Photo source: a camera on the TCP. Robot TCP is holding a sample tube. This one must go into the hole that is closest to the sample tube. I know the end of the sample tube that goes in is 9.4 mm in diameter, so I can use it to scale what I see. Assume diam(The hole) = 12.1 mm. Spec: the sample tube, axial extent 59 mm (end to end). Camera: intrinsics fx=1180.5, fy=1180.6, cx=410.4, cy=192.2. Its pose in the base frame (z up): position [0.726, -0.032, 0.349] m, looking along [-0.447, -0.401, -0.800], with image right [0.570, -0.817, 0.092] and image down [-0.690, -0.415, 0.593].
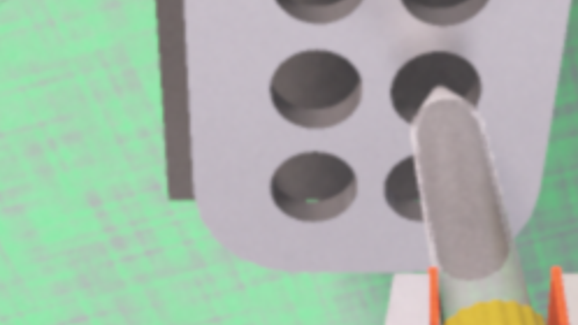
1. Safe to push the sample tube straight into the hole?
Yes. It's lined up and straight, so push it straight in.

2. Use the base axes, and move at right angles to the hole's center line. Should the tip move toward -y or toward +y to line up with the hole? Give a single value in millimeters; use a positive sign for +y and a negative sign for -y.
0.7

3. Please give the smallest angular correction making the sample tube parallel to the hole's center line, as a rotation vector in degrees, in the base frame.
[0, 0, 0]

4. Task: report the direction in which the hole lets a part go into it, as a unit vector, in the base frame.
[0.00, 0.00, -1.00]

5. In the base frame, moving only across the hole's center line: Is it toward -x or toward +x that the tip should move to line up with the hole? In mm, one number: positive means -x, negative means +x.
0.0

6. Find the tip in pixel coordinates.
x=440, y=94

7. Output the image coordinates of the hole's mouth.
x=436, y=91

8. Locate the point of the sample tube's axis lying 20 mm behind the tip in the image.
x=458, y=184

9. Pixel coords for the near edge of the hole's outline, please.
x=427, y=52

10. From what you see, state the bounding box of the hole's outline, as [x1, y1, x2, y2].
[390, 51, 481, 129]

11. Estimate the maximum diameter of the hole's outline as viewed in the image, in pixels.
92

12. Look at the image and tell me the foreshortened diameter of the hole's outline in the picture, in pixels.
78

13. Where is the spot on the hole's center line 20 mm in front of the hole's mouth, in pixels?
x=454, y=180

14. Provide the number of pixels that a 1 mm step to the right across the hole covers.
7.6

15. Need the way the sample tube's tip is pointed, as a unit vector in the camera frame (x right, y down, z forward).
[-0.09, -0.59, 0.80]

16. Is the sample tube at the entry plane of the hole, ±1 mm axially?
Yes

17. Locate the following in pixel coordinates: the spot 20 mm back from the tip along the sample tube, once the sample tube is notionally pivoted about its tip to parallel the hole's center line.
x=459, y=184

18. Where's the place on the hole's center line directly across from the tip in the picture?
x=436, y=92

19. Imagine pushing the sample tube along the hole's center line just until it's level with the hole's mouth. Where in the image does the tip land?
x=440, y=93
